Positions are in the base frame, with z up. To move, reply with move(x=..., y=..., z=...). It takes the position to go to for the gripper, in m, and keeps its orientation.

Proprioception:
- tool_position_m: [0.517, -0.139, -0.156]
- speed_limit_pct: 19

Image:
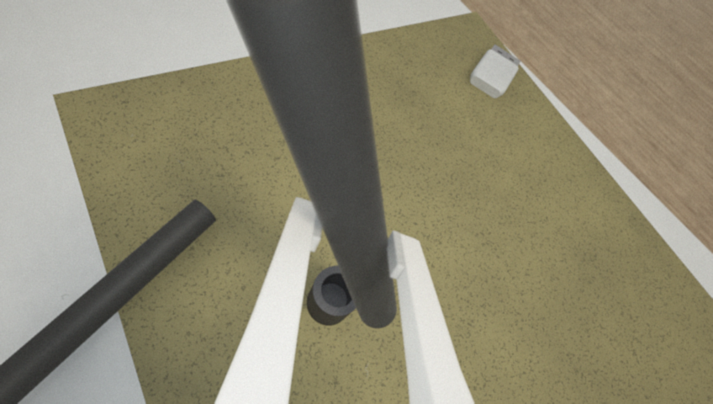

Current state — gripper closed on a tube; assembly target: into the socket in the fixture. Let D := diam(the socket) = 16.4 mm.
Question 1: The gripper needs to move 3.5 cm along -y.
move(x=0.517, y=-0.174, z=-0.156)
